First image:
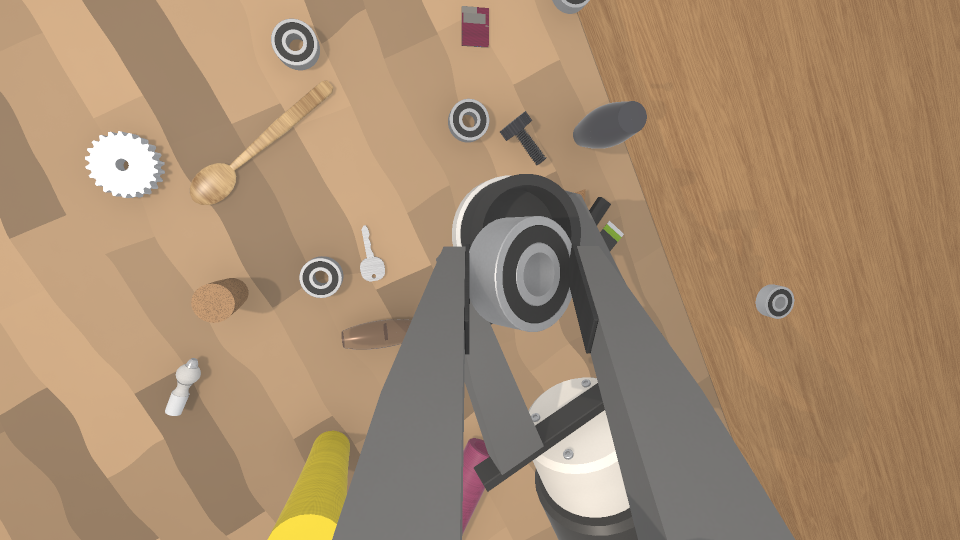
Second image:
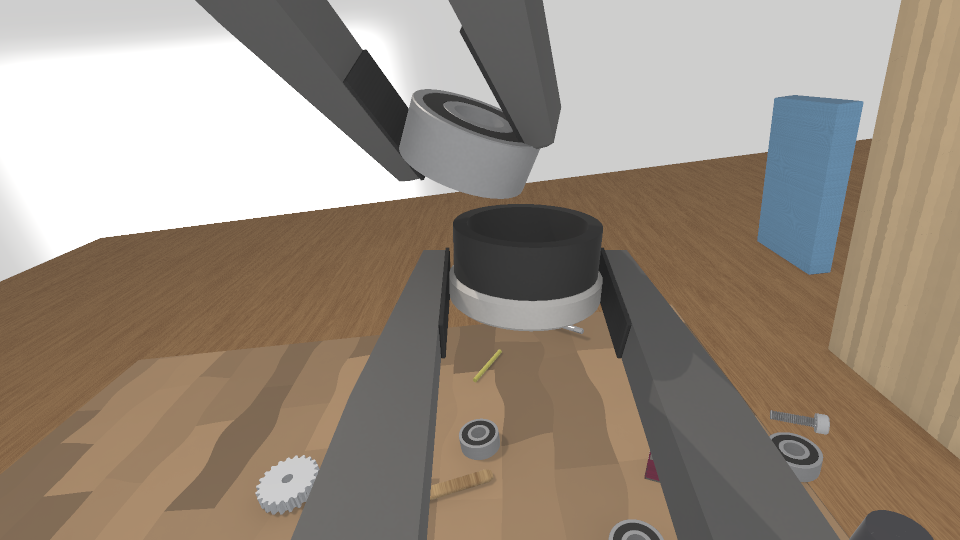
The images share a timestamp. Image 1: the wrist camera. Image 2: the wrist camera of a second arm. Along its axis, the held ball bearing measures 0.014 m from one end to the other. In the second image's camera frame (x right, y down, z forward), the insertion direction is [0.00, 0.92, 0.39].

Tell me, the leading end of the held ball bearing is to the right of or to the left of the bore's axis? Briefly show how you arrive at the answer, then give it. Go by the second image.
Leading end at [462, 165], bore at [526, 222]
Gap along the axis ≈ 17.4 mm
Pushed straight in, it lands at [463, 227]
Its miss has a component of 63.3 px left
Scale that way ≈ 3.43 px/mm
Offset = 63.3 / 3.43 = 18.5 mm
Answer: Left
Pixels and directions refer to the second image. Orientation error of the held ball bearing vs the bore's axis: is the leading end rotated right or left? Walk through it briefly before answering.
Leading end at [462, 165]
10 mm back along its center line: [474, 130]
If it were straight, that would be at [462, 127]
The difference has a component of 12.6 px right
At about 3.81 px/mm, that's 12.6 / 3.81 = 3.3 mm
Its tail end leans asin(3.3 / 10) = 19° that way, so its leading end points left
Answer: Left
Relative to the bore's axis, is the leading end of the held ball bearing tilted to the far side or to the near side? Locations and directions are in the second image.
Far side
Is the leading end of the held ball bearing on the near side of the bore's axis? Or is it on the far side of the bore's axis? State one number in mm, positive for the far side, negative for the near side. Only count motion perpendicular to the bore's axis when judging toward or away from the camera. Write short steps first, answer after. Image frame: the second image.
The second image: leading end at [462, 165], bore at [526, 222]
The first image: leading end at [508, 271], bore at [528, 233]
Let g be the gap along the axis, d the offset away from the second image's camera, and s the offset to the right in the second image
s ≈ -18.4 mm
In the second image it looks 14.8 mm out along the axis: 0.96 g + 0.29 d + 0.02 s = 14.8
In the first image it looks 12.2 mm across the axis (down is positive): -0.92 d - 0.4 s = 12.2
Solving: g = 17.4 mm, d = -5.3 mm
Answer: -5.3
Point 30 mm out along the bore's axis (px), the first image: [567, 232]
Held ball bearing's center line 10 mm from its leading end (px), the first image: [530, 273]
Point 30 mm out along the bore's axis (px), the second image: [531, 115]
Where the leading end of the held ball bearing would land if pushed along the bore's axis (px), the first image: [491, 268]
